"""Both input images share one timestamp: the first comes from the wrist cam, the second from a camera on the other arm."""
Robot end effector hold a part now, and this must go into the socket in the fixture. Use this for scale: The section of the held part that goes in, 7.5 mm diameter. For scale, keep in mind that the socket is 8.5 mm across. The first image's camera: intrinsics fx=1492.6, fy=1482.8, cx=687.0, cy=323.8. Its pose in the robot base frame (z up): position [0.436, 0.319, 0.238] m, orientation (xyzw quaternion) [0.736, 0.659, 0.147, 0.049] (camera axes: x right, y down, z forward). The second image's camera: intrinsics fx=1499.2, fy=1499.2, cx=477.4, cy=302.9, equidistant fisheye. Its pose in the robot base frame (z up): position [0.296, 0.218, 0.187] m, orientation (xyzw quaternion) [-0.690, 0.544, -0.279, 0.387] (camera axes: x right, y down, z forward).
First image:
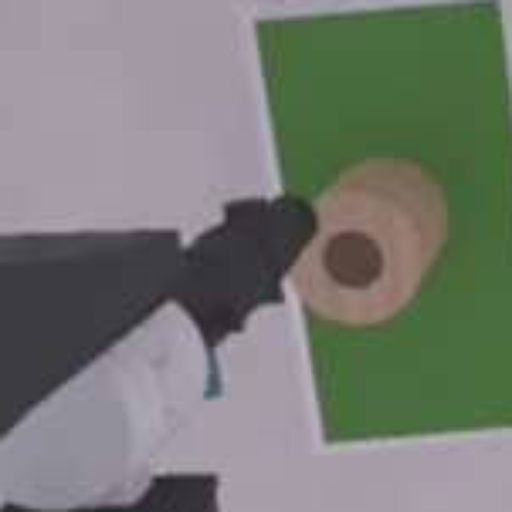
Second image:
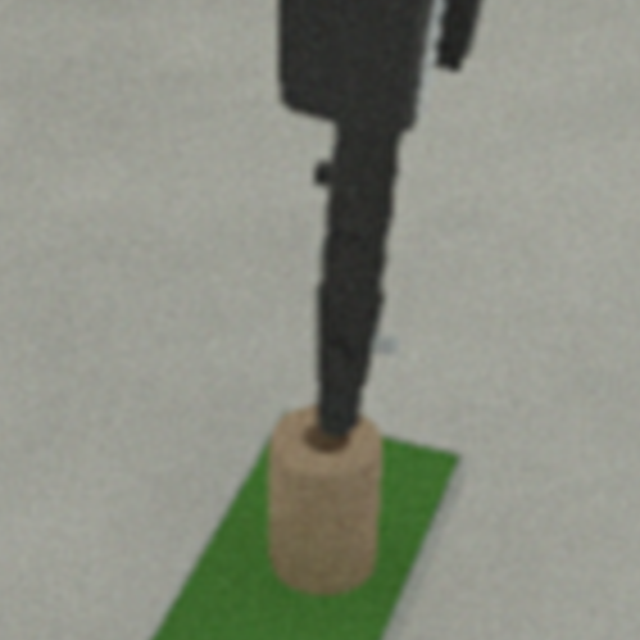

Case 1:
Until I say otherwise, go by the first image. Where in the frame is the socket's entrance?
(353, 260)

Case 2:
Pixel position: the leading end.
(293, 218)

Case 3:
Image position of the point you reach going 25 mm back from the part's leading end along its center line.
(234, 267)

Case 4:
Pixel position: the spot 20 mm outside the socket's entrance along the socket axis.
(323, 297)

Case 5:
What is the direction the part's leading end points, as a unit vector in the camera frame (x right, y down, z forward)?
[0.02, -0.30, 0.96]

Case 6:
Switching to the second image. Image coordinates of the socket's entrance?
(326, 437)

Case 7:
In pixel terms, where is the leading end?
(336, 425)

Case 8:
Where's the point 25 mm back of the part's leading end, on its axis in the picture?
(349, 299)

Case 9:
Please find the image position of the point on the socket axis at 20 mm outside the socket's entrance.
(329, 343)

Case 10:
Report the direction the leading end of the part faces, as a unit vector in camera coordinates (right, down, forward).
[-0.13, 0.81, 0.57]

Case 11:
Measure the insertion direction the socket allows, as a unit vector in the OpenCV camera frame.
[-0.09, 0.82, 0.57]

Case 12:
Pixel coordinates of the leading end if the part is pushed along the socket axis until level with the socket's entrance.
(334, 475)

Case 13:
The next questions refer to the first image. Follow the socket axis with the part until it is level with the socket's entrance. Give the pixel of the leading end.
(311, 202)

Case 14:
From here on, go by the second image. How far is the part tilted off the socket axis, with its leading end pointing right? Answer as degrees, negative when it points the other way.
-2.8

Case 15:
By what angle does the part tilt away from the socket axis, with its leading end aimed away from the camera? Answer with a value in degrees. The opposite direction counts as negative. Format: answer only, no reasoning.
0.2

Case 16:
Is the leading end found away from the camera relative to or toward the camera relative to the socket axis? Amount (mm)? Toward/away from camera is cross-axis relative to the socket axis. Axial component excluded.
9.7 mm toward

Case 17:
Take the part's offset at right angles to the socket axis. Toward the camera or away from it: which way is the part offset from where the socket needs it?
Toward

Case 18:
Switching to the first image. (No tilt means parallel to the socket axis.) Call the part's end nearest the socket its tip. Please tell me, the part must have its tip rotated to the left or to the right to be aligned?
To the left.

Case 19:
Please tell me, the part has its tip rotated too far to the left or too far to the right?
Too far to the right.

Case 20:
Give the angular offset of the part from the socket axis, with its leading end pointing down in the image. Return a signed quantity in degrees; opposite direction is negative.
-0.9
